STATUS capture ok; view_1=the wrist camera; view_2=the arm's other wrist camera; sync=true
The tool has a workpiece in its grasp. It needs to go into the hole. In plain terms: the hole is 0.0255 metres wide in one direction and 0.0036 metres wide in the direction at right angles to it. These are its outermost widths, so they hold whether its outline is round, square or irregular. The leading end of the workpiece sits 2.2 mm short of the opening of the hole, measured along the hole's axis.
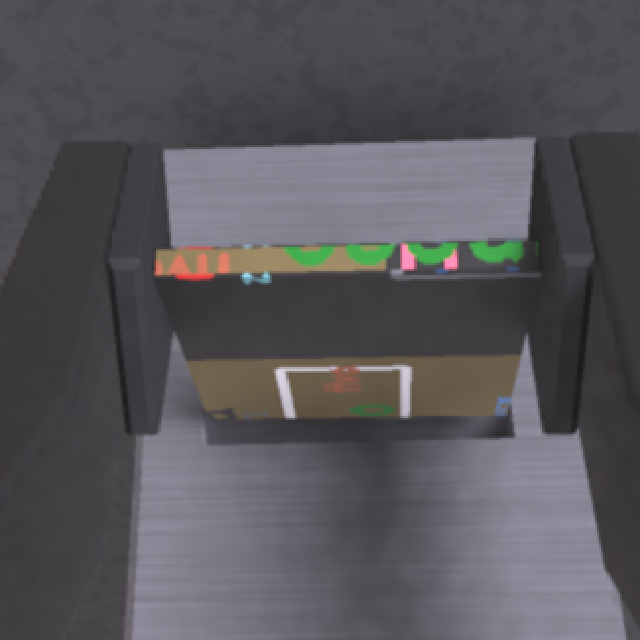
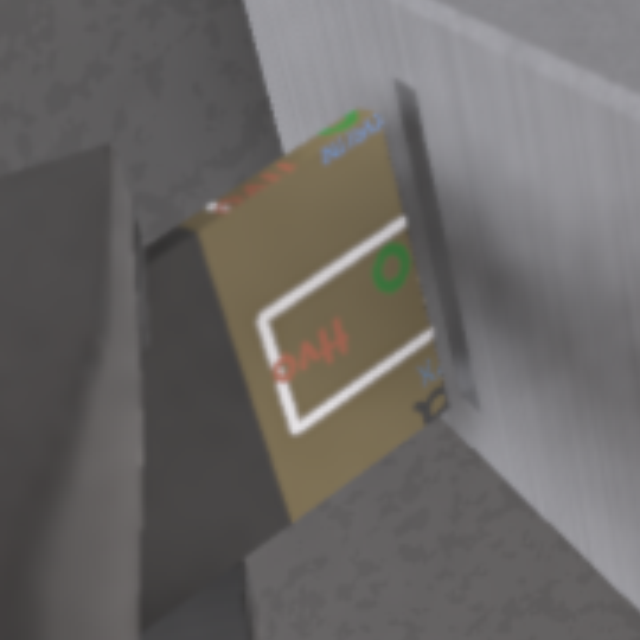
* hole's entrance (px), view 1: [356, 423]
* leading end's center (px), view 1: [356, 405]
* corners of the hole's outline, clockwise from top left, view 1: [202, 409], [511, 402], [515, 438], [201, 445]
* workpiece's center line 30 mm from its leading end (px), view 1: [346, 269]
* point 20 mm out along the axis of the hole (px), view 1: [356, 265]
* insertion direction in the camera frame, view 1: [0.06, 0.61, 0.79]
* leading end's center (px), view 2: [407, 264]
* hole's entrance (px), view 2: [439, 253]
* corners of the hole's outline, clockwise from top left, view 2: [391, 75], [415, 89], [482, 415], [460, 394]
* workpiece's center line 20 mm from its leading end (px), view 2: [186, 418]
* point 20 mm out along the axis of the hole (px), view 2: [172, 366]
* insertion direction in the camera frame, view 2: [0.92, -0.39, -0.02]
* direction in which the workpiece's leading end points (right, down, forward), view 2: [0.80, -0.55, 0.24]
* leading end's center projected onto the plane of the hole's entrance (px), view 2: [437, 252]
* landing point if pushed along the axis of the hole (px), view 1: [356, 420]
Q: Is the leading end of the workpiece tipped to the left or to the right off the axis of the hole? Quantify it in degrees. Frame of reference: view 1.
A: right, 1°
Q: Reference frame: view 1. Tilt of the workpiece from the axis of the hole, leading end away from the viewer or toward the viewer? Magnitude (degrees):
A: away, 19°
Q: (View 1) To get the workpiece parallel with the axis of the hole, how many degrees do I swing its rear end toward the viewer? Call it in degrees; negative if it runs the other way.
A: -19
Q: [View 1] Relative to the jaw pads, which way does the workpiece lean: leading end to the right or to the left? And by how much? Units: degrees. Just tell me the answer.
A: right, 1°
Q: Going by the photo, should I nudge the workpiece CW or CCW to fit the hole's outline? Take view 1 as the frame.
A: Nudge it 2° CCW.
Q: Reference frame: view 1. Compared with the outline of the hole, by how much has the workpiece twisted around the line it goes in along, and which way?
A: Clockwise, 2°.
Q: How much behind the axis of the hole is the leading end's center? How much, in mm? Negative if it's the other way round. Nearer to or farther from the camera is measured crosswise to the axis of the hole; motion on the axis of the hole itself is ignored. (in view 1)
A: 0
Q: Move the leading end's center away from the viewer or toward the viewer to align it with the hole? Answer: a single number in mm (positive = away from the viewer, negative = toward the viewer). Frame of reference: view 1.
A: 0
